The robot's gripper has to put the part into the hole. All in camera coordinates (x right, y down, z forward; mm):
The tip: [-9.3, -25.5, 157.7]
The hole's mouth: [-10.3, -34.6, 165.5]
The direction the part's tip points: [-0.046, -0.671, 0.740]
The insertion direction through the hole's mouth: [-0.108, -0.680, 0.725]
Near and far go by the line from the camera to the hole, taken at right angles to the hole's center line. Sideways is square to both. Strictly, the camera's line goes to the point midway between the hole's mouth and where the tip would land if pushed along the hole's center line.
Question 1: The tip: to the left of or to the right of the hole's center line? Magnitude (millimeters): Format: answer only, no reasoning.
left, 0.4 mm

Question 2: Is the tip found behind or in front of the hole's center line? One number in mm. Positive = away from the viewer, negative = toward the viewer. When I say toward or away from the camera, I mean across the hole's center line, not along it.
+1.3

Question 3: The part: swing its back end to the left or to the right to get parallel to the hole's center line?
right

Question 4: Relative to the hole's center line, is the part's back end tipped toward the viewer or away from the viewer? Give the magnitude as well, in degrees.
toward, 1°
